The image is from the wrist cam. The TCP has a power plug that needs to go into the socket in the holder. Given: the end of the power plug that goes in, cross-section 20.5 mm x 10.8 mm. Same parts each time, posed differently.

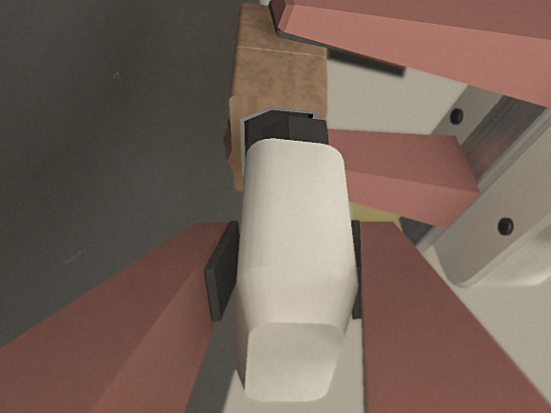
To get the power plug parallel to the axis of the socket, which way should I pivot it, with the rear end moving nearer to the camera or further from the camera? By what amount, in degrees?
12° further
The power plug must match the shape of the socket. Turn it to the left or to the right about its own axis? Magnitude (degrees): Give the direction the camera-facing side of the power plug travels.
2° left

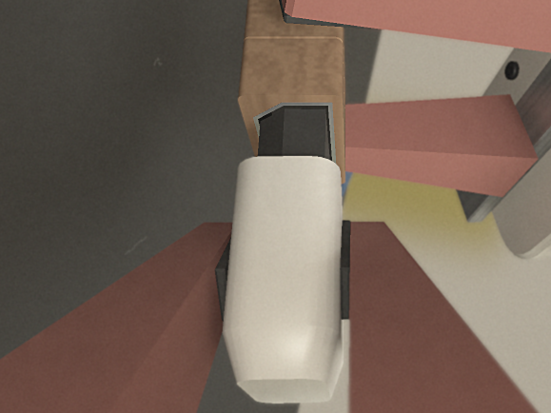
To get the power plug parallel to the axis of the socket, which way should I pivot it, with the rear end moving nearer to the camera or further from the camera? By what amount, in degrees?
0°
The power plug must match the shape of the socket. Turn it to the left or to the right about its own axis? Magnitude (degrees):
0°

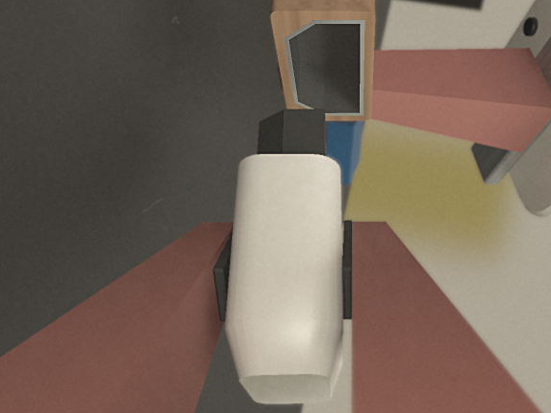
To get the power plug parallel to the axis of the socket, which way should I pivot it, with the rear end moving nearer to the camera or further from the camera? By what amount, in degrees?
1° further
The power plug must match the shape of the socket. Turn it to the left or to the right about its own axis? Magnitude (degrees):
2° left

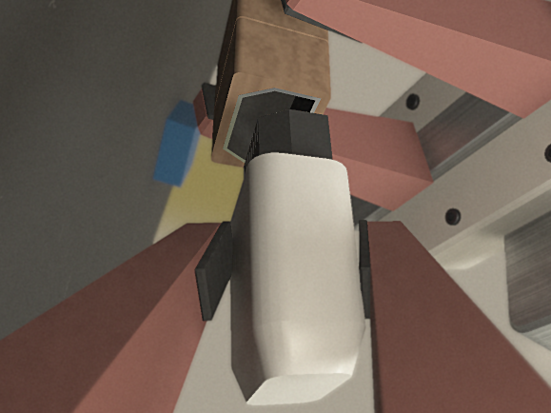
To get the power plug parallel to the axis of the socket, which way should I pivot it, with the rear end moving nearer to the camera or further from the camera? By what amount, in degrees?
1° further
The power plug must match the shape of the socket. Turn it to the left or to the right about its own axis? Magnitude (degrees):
2° right

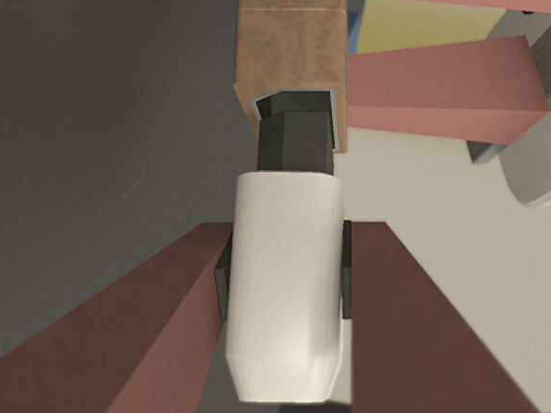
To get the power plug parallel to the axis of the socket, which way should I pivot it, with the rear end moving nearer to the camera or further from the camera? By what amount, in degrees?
0°
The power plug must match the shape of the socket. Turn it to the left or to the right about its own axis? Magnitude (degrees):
0°

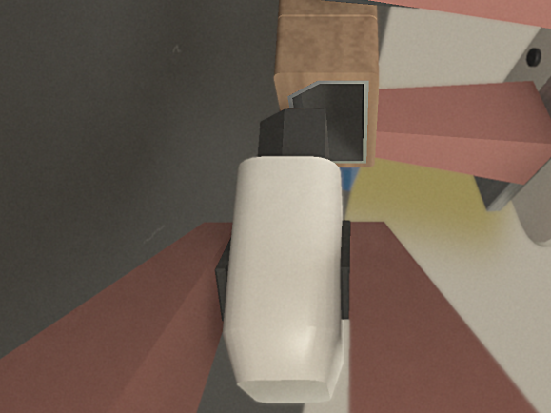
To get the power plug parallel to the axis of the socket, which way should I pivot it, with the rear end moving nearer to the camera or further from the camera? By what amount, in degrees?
0°
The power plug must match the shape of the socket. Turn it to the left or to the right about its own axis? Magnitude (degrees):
0°
